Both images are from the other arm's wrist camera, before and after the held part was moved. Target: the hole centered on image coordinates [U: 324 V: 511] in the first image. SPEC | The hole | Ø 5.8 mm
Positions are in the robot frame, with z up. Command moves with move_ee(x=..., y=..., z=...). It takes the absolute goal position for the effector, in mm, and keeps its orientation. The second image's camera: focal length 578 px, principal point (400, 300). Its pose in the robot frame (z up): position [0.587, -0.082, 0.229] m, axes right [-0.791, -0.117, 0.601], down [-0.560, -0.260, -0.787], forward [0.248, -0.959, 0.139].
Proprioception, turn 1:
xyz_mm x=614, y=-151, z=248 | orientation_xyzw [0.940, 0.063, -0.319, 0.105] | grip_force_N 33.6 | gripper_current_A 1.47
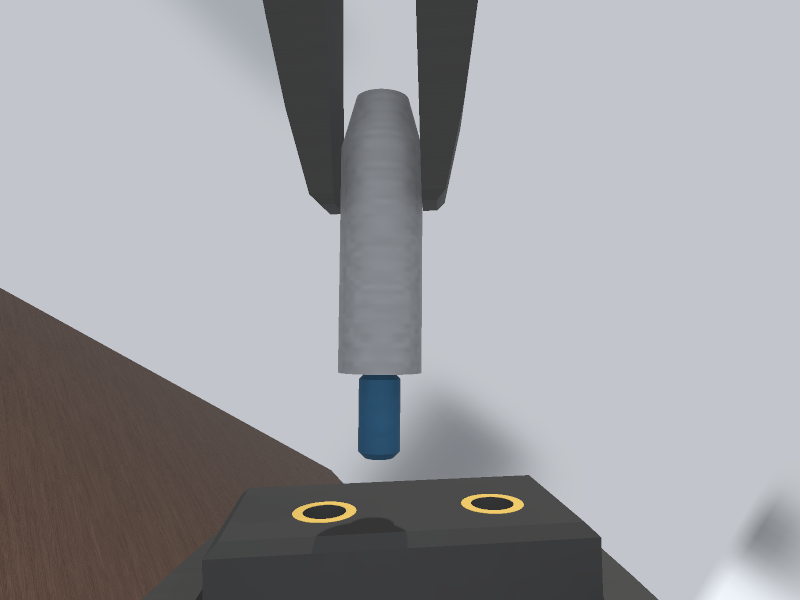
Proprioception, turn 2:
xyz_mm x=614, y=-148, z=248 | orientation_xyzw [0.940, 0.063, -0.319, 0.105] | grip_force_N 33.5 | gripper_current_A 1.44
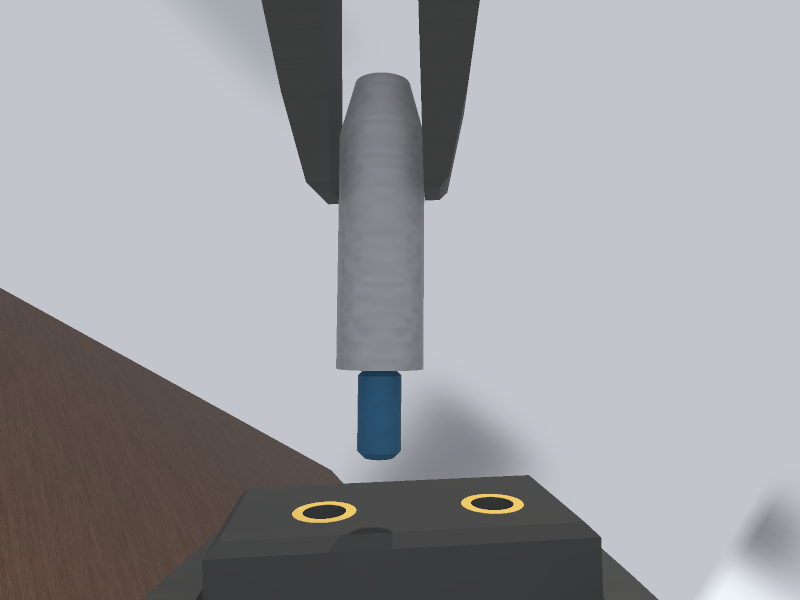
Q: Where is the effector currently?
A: x=614, y=-148, z=248

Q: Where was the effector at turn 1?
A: x=614, y=-151, z=248

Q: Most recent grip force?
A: 33.5 N
